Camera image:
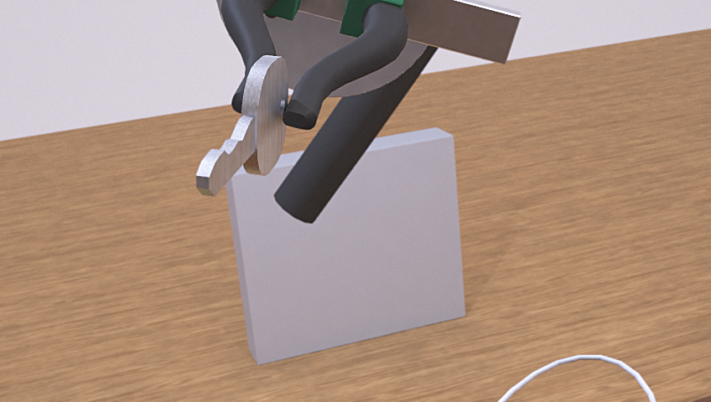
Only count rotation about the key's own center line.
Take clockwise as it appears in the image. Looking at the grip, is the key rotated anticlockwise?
yes
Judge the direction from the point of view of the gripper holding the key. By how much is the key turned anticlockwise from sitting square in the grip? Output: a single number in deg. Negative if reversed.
-10.9
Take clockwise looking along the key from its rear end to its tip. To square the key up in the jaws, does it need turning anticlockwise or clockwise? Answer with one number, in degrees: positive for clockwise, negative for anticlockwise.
-10.9
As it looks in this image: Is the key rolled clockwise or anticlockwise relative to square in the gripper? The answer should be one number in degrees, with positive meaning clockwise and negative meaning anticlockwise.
-10.9
